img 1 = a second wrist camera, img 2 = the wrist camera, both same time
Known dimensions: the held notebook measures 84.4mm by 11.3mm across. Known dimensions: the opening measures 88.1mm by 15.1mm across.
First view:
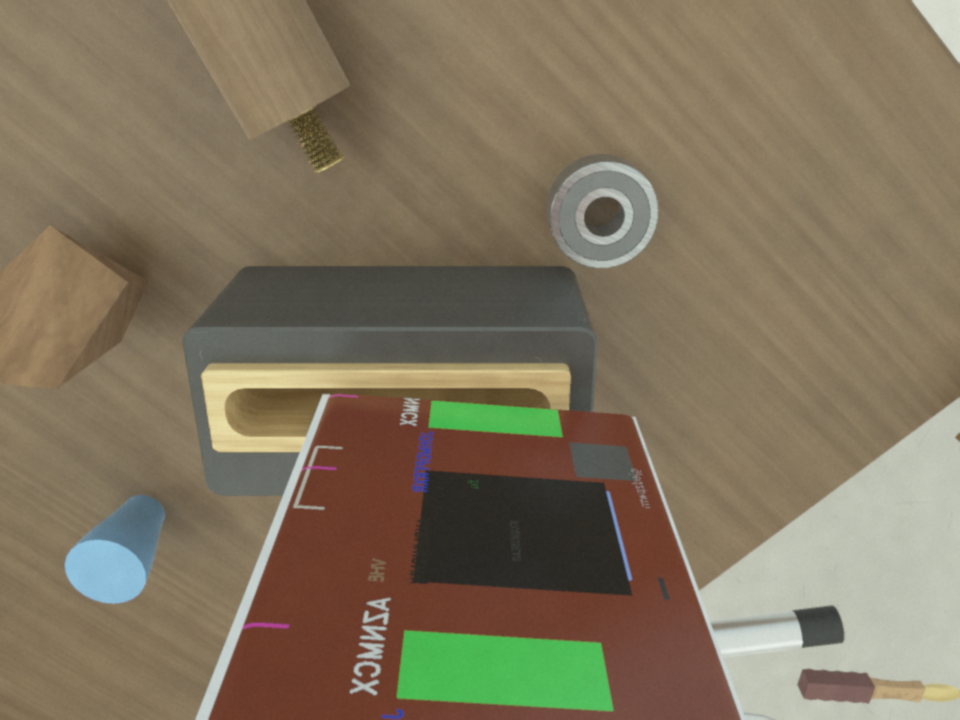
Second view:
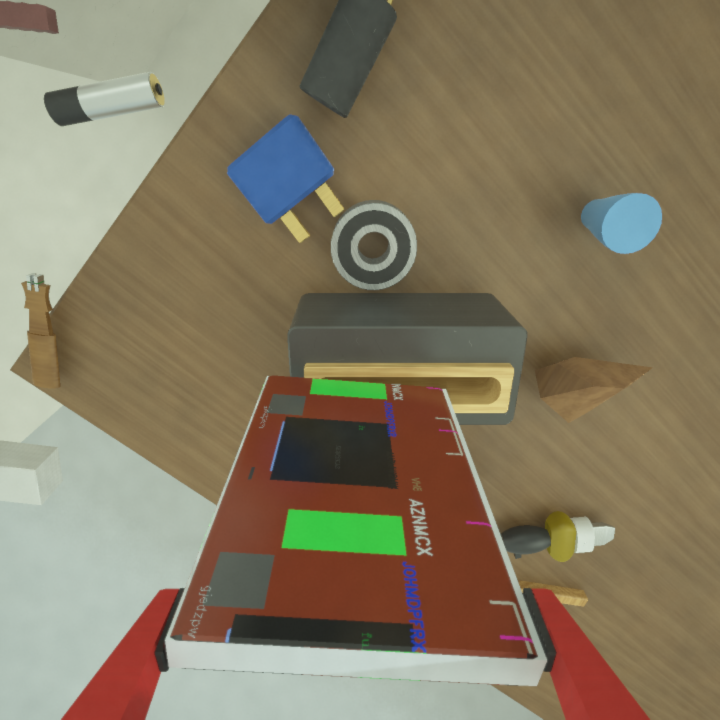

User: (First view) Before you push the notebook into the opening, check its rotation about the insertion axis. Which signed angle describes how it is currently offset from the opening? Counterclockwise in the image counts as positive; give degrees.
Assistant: -5°
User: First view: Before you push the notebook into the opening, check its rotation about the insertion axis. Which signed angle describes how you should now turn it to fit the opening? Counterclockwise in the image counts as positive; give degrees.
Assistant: +5°
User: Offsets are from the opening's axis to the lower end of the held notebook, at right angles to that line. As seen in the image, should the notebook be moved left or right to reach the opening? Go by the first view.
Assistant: Left
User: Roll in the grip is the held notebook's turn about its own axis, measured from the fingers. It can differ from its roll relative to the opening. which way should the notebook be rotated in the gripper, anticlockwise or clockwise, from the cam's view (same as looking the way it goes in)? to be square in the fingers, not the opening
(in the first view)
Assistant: anticlockwise
